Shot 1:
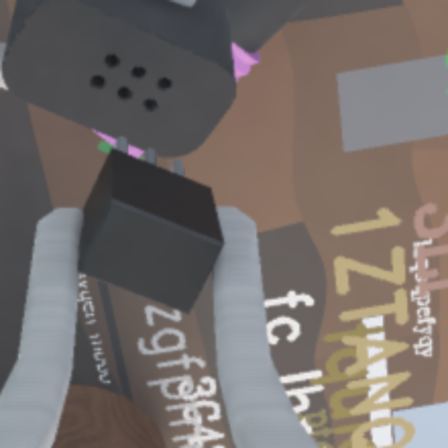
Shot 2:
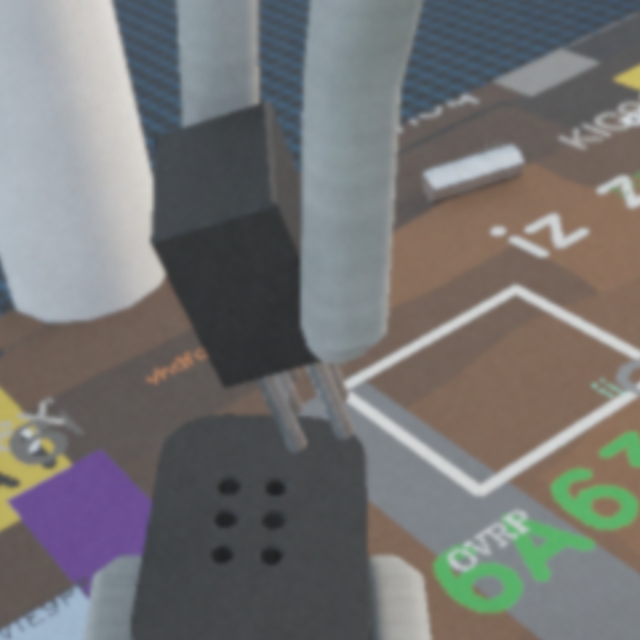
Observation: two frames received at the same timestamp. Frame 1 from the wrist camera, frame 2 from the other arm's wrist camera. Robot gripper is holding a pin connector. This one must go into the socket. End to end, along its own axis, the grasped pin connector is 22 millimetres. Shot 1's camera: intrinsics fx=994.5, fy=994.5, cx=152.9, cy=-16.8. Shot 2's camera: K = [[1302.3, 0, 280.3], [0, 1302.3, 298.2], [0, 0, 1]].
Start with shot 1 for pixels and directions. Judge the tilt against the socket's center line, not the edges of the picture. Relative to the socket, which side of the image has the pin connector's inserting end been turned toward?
Left
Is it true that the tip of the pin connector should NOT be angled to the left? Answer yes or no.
yes
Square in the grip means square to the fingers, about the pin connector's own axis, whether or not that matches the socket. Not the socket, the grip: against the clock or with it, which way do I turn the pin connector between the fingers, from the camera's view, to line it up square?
against
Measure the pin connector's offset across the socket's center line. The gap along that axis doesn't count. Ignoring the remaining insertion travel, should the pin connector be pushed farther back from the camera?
No.
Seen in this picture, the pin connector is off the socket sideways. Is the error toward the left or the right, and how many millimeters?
Toward the right, 1.7 mm
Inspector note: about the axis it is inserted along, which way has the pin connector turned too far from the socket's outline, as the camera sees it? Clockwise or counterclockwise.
counterclockwise
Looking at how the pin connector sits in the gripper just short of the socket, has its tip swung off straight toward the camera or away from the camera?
Its tip has swung 19° away from the camera.
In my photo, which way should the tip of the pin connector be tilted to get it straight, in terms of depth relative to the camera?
Toward the camera
